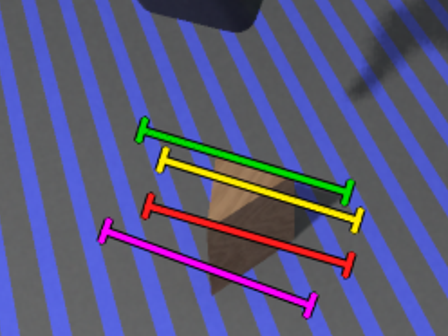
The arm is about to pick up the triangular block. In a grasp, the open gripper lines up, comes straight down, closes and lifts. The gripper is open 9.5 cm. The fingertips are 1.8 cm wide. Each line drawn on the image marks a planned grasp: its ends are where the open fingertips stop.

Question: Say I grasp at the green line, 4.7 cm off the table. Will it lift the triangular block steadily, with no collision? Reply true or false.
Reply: false
